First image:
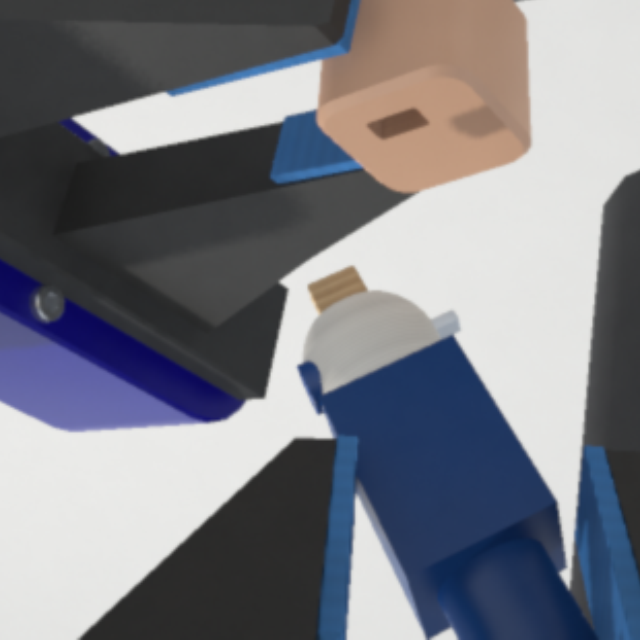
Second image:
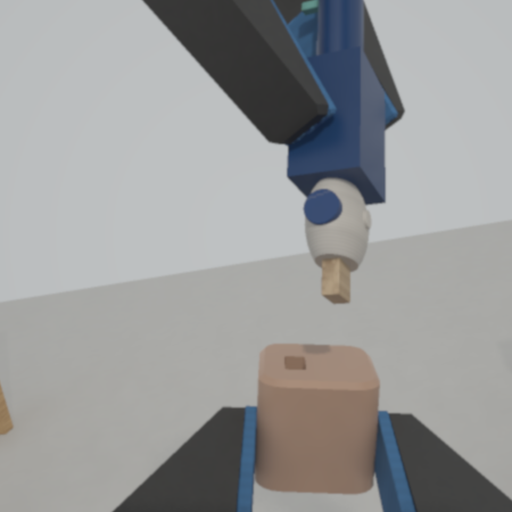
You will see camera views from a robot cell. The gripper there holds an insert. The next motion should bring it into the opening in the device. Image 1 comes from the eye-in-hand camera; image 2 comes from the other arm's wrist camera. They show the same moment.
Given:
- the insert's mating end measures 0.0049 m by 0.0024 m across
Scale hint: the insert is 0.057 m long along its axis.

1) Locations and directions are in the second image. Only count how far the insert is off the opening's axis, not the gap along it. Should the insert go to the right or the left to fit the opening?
It should go to the left.
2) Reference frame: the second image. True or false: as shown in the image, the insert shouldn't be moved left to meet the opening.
False
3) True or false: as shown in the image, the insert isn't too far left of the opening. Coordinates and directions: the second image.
True
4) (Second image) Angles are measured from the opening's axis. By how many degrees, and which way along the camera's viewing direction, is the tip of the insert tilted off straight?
29° toward the camera
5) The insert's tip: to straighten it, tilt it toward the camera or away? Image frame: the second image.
Away, by 29°.
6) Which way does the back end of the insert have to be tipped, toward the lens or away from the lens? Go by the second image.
Toward the lens
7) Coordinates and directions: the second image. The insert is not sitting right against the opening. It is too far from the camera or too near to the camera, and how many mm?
Too near to the camera, by 9.3 mm.
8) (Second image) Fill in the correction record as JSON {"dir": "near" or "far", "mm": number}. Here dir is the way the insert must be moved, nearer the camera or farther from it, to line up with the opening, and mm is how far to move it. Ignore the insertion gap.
{"dir": "far", "mm": 9.3}
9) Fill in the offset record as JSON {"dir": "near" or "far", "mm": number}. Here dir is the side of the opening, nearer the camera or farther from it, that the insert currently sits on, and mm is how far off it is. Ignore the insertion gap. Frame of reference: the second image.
{"dir": "near", "mm": 9.3}
